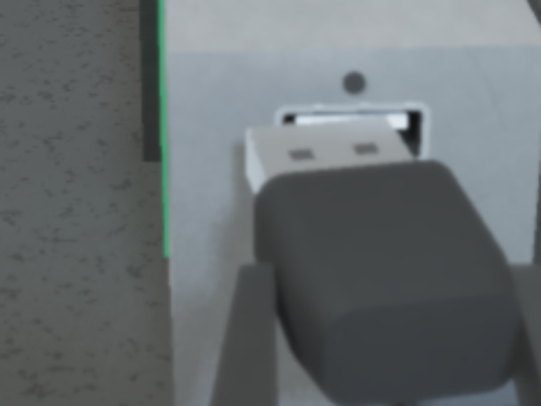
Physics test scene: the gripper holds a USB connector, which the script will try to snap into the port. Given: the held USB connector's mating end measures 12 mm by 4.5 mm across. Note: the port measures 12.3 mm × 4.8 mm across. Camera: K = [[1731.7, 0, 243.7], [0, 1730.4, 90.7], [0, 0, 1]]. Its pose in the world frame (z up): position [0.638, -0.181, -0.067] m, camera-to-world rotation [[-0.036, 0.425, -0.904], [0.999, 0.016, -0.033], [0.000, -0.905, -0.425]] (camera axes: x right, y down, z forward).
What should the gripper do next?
Tilt the USB connector's rear end 8° left and 2° closer to the camera, pivoting on its tip. Shift the USB connector 3 mm right and 3 mm farther from the camera. Then guide it straight in.

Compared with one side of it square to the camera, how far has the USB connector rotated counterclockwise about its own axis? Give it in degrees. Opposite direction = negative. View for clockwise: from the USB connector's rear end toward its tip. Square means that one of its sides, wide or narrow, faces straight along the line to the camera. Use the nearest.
-25

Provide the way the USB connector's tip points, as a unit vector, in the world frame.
[-0.97, -0.23, 0.01]

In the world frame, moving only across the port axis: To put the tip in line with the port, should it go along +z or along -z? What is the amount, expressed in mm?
2 mm -z

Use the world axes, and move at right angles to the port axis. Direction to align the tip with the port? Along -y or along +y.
+y
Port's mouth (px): (352, 135)
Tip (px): (316, 144)
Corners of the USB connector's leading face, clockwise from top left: (245, 126), (387, 114), (385, 162), (245, 175)
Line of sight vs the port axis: 27°
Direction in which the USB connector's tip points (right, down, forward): [-0.20, -0.42, 0.88]
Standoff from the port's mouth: 6 mm
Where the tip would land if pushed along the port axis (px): (309, 111)
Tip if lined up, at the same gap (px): (360, 169)
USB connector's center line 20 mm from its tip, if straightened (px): (342, 269)
